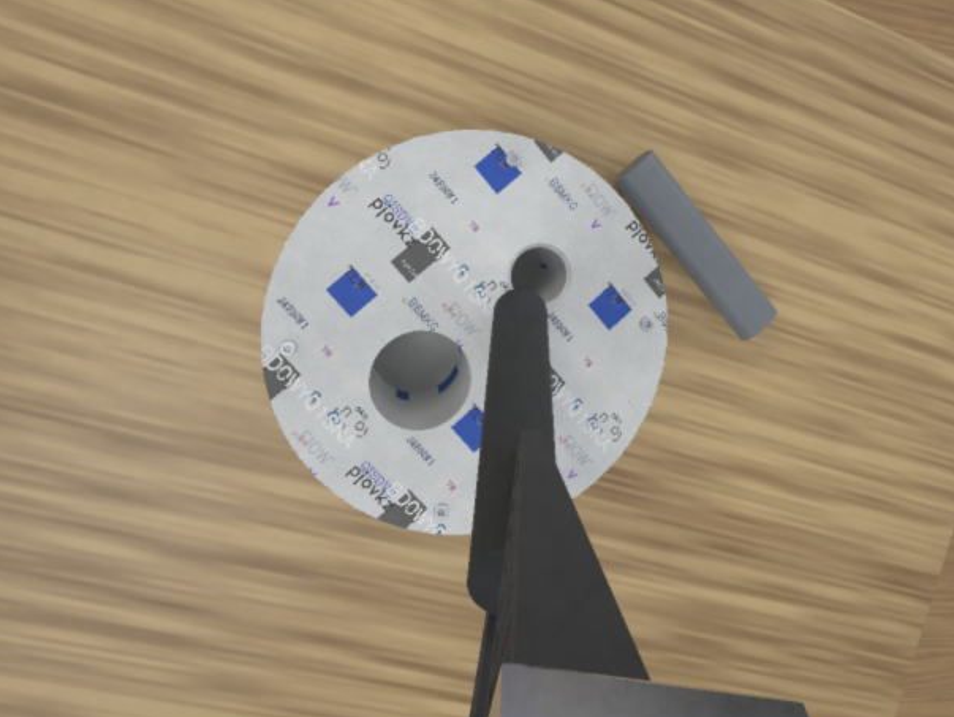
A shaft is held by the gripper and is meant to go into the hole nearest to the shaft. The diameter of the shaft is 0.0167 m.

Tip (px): x=520, y=312
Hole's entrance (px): x=539, y=276
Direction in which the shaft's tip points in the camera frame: [0.00, -0.36, 0.93]
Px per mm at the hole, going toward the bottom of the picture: 3.2
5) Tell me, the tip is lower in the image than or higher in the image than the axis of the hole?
Lower
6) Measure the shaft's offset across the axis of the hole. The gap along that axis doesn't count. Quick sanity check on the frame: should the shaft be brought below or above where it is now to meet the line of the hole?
Above
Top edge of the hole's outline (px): x=539, y=247
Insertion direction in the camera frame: [-0.20, -0.05, 0.98]
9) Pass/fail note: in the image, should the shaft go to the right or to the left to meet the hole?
To the right
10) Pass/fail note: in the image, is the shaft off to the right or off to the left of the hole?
Off to the left
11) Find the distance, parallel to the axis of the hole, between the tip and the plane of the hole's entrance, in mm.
Unclear from nearly end-on: about 0 to 14 mm. A side view would settle it.
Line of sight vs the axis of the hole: 14.9 degrees
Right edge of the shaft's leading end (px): x=547, y=314
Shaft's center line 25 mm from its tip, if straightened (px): x=537, y=329
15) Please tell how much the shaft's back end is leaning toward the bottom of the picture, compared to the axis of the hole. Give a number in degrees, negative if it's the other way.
+18.1
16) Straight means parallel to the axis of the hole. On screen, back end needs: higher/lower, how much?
Higher, 18.1°
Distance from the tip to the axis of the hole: 12.8 mm
